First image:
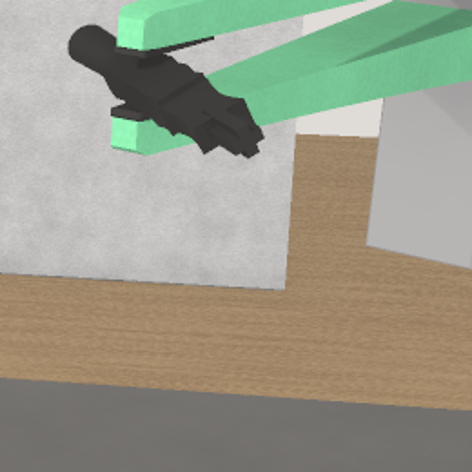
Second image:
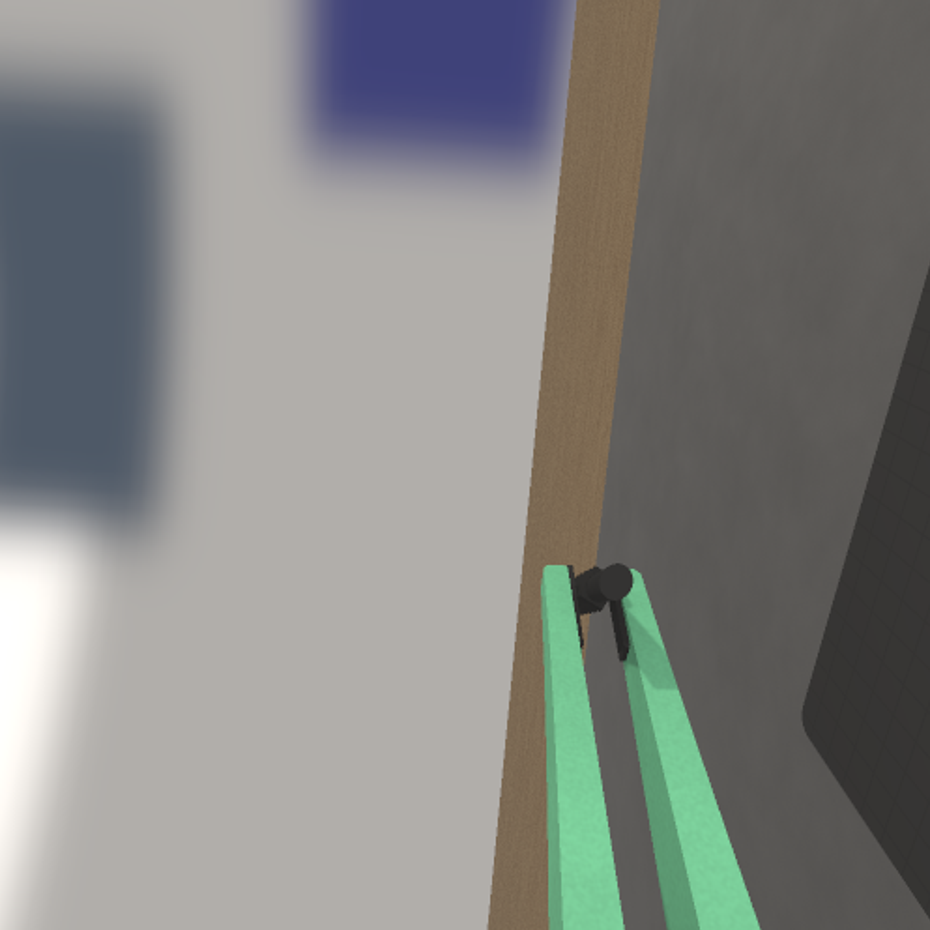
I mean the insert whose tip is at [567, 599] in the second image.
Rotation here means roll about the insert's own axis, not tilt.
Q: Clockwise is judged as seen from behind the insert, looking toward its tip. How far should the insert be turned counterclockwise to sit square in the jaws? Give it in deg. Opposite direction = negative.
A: 30

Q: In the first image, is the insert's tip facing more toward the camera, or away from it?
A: Toward

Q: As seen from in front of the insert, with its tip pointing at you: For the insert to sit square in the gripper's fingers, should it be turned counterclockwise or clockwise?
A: Clockwise

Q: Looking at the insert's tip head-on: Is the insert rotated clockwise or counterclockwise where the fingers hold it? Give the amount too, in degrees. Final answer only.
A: Counterclockwise, 30°
